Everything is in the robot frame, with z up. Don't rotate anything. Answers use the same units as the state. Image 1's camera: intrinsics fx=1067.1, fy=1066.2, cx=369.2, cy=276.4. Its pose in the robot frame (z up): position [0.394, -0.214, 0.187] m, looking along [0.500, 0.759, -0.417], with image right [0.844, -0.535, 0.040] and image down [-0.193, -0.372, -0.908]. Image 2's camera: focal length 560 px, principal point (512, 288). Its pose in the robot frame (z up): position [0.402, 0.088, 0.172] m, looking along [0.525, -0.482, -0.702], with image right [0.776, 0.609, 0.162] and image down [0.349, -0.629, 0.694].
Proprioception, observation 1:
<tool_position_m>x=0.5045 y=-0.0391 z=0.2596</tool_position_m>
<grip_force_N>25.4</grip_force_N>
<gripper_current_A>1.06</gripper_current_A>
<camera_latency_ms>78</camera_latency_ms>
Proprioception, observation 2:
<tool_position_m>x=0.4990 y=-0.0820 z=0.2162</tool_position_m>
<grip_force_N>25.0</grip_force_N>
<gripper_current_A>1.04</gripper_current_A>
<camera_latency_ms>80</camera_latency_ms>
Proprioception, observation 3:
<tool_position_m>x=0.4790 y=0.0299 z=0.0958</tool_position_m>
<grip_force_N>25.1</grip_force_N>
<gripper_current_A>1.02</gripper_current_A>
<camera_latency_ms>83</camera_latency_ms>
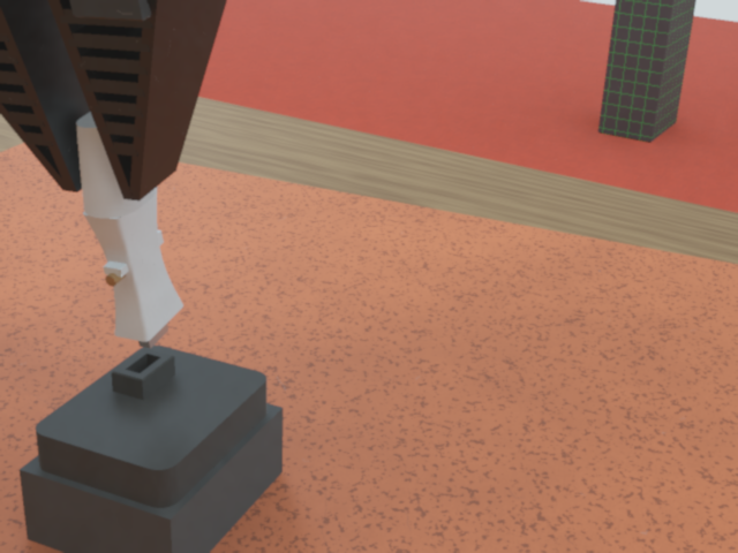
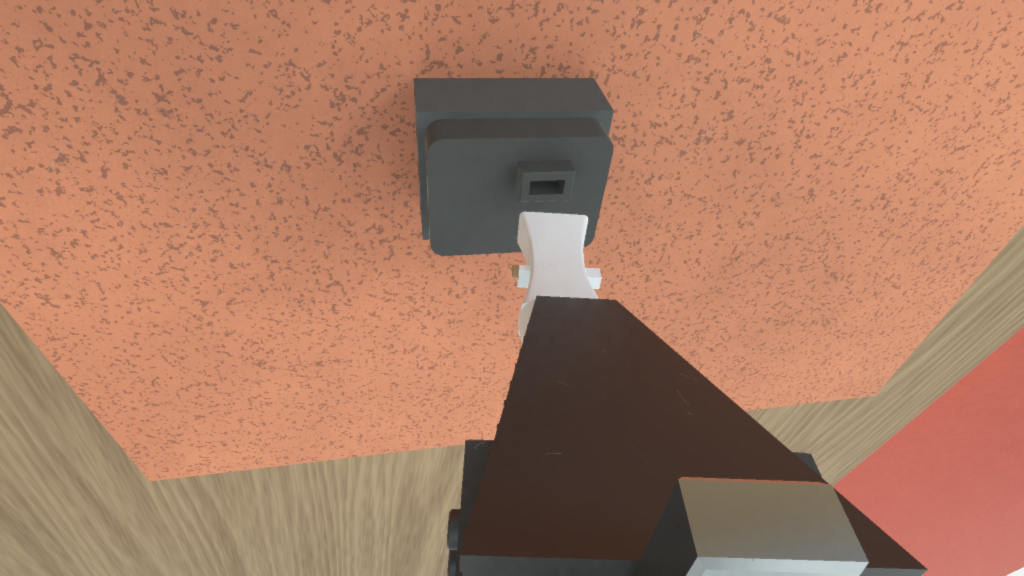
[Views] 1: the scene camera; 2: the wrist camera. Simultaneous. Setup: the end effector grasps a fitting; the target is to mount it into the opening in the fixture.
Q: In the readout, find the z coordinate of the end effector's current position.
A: 0.0958 m

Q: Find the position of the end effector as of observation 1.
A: x=0.5045 y=-0.0391 z=0.2596

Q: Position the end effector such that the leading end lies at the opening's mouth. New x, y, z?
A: x=0.4768 y=0.0335 z=0.0870
